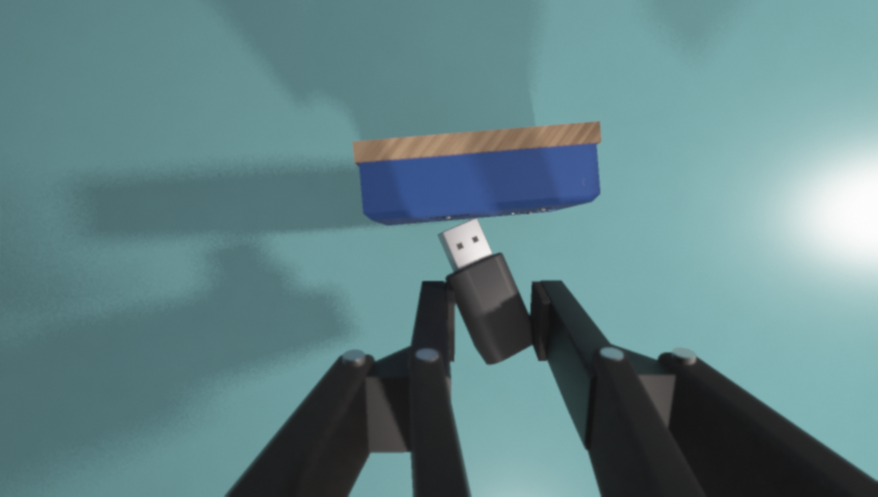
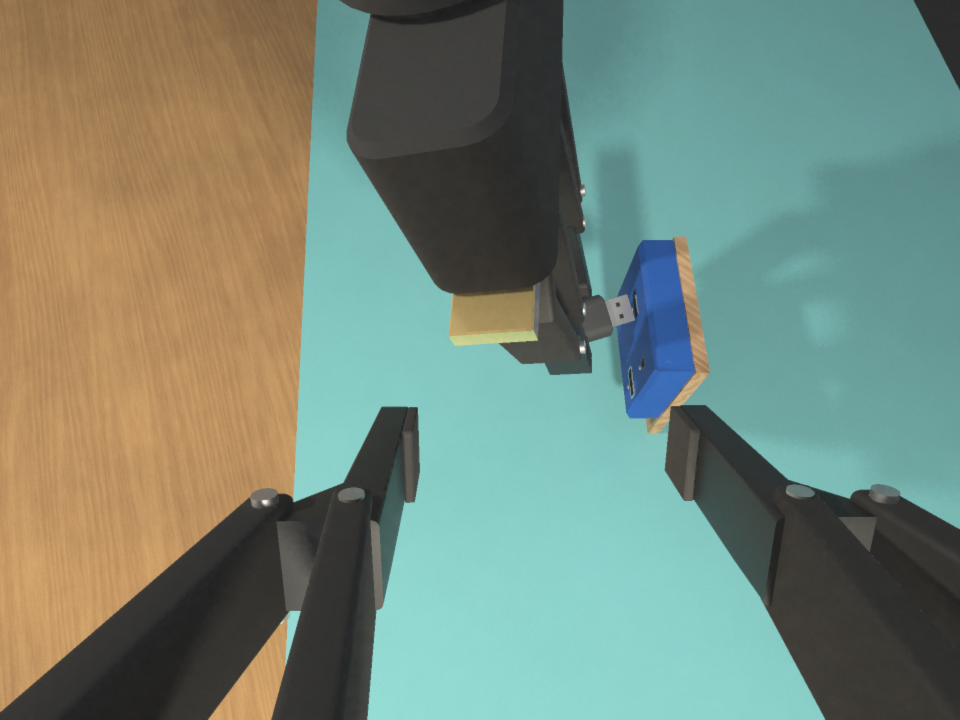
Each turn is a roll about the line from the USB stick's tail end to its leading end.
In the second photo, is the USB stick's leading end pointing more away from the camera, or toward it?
away
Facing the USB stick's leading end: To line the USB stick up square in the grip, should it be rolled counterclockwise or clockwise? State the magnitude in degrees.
clockwise, 21 deg
